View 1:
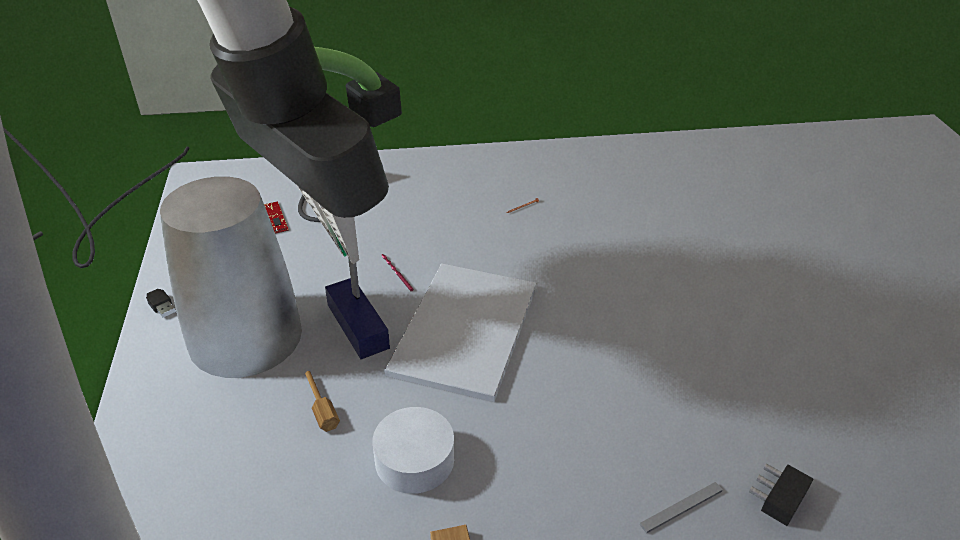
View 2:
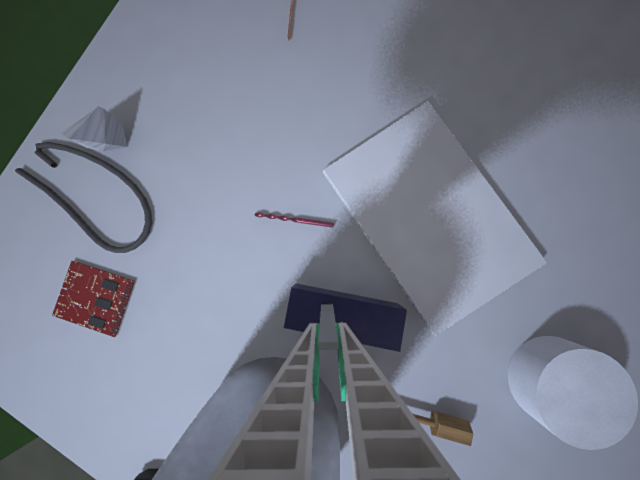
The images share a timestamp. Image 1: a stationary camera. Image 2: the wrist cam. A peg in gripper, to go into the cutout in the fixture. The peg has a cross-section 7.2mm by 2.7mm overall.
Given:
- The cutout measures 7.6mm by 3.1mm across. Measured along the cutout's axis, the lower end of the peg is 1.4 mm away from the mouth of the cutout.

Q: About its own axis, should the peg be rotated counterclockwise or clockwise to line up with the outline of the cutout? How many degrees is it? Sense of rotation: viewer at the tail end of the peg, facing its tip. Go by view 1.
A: 12° clockwise
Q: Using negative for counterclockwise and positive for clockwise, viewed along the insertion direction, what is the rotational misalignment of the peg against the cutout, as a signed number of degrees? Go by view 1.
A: -12°
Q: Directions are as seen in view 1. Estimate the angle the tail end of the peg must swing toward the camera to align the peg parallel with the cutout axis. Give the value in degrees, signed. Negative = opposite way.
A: -1
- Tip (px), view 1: [356, 295]
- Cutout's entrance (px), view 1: [356, 296]
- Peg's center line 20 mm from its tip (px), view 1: [354, 277]
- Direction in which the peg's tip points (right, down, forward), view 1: [-0.02, 0.75, 0.66]
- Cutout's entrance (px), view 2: [327, 306]
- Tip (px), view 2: [327, 306]
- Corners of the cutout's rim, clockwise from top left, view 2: [321, 302], [333, 304], [332, 309], [321, 307]
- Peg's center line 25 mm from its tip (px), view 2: [327, 316]
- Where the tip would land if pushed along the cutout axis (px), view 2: [327, 306]
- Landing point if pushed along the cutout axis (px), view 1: [356, 296]
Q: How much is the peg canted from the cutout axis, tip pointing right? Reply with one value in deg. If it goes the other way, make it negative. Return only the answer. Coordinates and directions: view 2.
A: -1
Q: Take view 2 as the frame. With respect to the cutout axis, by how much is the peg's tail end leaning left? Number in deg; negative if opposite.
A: -1
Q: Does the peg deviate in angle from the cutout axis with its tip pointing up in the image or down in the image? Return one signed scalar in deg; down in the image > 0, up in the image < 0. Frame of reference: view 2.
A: 0
